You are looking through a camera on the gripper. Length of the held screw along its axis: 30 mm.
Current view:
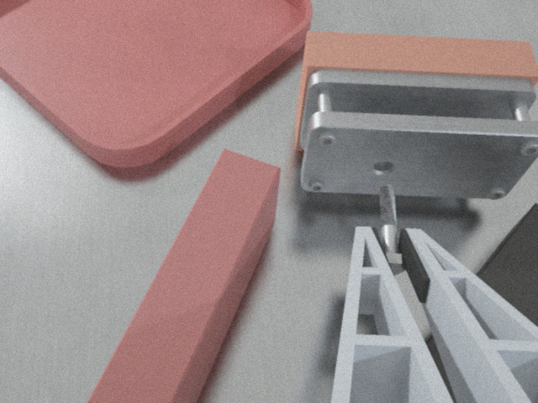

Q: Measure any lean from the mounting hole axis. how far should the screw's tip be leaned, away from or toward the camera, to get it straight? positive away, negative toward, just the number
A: -3°
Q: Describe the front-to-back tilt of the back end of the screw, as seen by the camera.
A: Leaning toward the camera
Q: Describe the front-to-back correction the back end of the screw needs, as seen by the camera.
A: Leaning away from the camera
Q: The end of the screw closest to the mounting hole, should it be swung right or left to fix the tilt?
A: It should be swung left.
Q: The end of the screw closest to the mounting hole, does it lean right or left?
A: It leans right.
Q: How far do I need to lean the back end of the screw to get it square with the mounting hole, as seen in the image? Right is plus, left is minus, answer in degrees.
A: 2°
